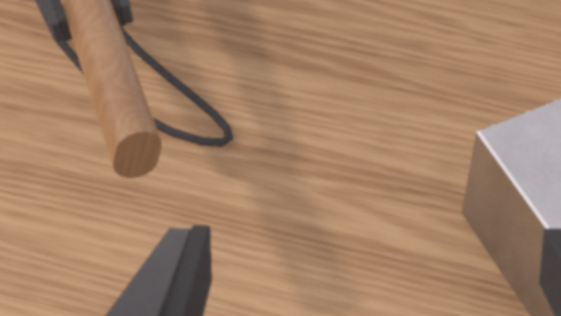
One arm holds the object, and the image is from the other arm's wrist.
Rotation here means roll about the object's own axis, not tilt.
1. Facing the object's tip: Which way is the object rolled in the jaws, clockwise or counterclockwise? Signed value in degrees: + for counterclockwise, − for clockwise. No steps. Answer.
-20

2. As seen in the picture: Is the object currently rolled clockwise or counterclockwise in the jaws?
Clockwise

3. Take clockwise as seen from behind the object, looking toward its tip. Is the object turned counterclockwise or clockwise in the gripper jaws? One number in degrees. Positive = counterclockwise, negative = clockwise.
20
